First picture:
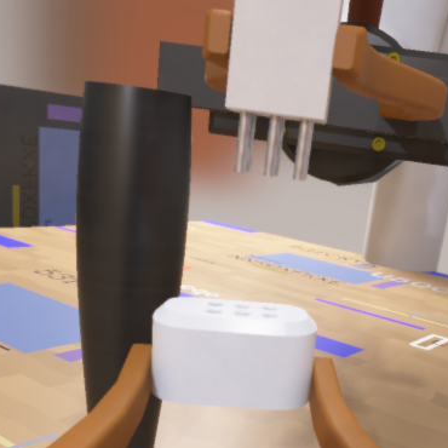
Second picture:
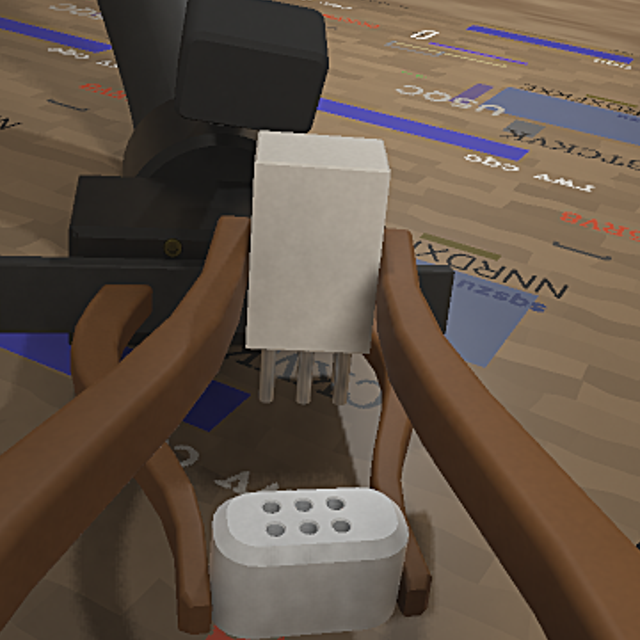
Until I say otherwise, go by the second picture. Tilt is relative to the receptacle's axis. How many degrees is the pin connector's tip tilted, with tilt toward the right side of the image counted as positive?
2°

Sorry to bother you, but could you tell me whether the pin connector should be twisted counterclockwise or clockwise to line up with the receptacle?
Counterclockwise

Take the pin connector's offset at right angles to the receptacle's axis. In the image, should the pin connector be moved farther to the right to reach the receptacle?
Yes

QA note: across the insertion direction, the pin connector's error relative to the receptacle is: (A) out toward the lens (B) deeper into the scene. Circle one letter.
A

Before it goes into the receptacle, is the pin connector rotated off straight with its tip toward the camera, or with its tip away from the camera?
It's rotated with its tip away from the camera.
